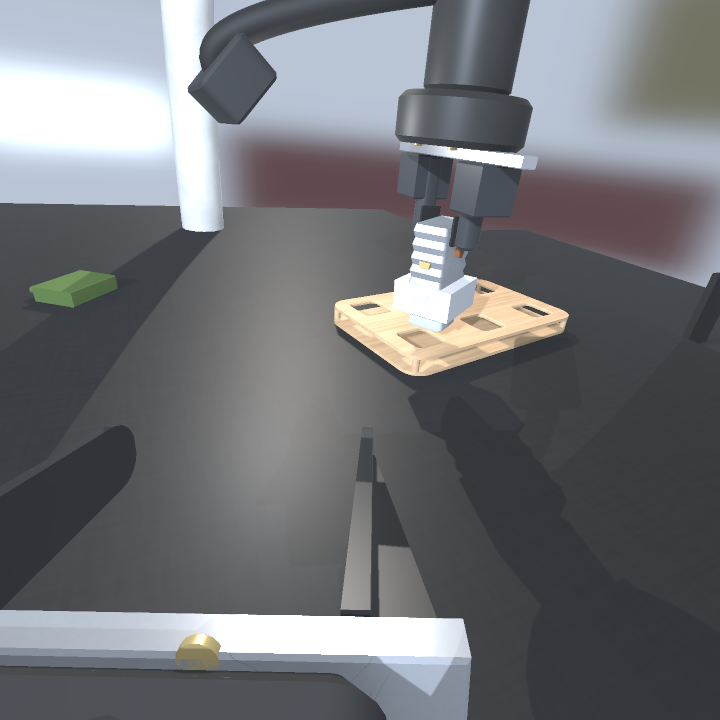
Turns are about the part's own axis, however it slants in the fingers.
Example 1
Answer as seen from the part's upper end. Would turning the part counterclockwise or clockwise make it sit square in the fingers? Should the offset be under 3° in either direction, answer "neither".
clockwise
